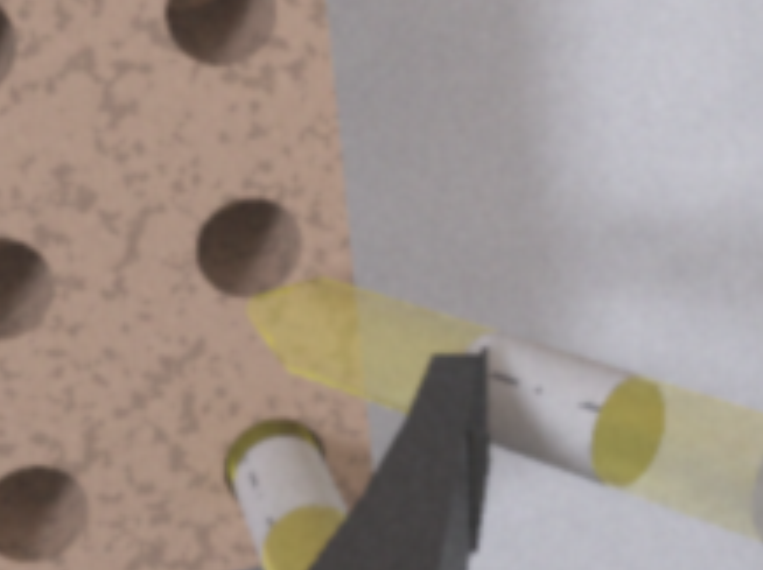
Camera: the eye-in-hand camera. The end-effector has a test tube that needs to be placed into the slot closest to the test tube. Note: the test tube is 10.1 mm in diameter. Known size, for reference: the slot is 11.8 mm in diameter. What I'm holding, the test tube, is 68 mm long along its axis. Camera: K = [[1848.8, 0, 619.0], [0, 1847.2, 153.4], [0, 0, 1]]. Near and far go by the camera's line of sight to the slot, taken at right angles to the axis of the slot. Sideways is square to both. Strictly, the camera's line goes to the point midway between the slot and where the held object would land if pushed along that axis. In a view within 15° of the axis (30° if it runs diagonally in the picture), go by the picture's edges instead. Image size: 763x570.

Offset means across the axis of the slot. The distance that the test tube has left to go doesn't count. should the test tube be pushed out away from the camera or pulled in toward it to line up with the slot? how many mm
pulled in toward the camera, 1.9 mm

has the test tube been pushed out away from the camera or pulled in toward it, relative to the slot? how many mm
pushed out away from the camera, 1.9 mm

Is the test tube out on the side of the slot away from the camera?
Yes

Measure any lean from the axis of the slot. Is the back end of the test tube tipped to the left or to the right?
right

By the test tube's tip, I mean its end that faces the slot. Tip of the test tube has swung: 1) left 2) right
1

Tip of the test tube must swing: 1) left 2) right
2

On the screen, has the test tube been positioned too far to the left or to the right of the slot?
It has been positioned too far to the left.

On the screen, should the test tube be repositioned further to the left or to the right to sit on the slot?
It should be repositioned further to the right.
